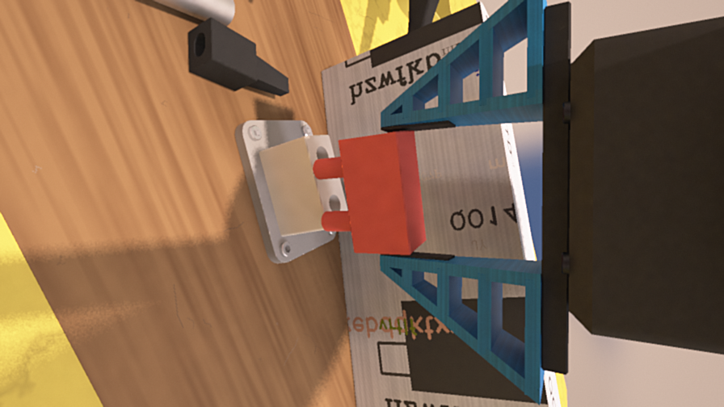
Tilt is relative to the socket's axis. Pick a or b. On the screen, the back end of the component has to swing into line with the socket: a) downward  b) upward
b

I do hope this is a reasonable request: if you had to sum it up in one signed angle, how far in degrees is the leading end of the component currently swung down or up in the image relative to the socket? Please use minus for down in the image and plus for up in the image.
+8°

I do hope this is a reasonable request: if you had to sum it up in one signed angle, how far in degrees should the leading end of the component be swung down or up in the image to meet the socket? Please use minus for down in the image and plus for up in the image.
-8°

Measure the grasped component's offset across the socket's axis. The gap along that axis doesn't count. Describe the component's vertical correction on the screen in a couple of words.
Move it up

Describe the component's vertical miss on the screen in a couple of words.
Too far down

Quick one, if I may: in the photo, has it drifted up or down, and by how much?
Down, 5.1 mm

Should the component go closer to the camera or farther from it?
Farther

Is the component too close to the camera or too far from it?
Too close

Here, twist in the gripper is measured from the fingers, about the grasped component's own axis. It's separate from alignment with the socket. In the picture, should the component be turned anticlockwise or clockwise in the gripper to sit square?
clockwise
